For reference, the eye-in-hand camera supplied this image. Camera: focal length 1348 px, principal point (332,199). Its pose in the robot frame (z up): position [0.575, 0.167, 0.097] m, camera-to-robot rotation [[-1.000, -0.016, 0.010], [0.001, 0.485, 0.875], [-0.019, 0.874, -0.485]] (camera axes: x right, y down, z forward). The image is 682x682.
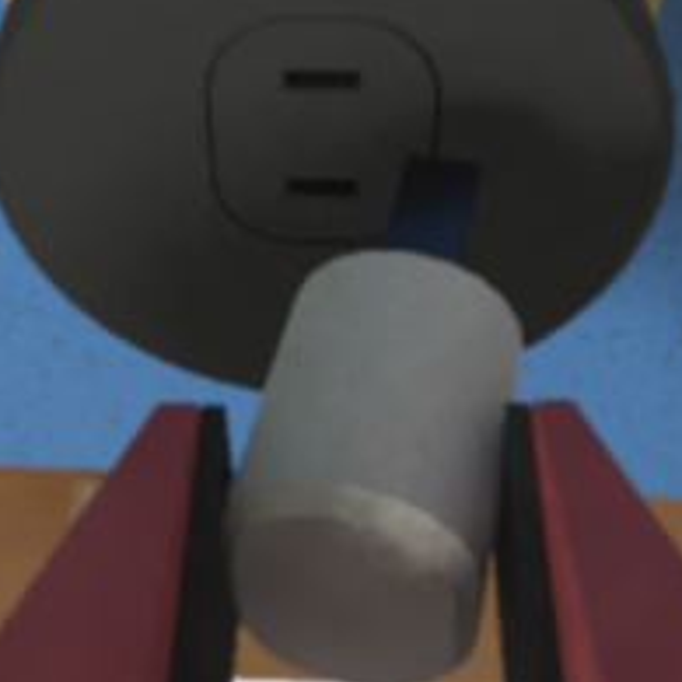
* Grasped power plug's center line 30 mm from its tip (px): (372,492)
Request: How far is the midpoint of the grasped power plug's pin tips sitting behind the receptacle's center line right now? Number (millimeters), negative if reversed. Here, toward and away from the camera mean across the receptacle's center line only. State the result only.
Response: 0.5
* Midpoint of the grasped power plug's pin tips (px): (443,217)
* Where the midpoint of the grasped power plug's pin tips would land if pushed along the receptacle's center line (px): (438,140)
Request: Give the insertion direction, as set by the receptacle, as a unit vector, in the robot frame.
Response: [0.00, 0.36, -0.93]
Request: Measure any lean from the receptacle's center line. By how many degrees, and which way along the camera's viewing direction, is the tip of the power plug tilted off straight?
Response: 1.6° toward the camera
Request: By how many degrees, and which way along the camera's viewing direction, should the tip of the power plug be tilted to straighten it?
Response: 1.6° away from the camera
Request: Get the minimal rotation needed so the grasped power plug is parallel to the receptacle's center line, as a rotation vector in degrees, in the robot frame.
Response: [2, -11, -4]
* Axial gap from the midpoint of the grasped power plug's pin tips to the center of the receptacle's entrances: 11.2 mm
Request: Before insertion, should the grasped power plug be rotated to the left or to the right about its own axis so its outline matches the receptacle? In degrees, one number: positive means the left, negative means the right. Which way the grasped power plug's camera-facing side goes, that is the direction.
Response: -2.0
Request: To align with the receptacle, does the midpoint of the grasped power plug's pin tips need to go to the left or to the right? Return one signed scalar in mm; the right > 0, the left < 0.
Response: -10.9
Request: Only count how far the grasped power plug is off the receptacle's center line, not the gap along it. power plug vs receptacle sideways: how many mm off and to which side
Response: 10.9 mm, right
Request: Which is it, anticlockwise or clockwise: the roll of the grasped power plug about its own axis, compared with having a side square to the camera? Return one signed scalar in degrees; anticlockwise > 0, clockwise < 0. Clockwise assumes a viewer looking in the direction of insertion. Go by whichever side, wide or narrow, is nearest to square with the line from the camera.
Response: 9.4
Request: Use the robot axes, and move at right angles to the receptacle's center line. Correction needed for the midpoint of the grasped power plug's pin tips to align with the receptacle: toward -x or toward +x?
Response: +x
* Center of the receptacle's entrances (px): (322,137)
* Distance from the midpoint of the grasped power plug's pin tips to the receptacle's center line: 10.9 mm
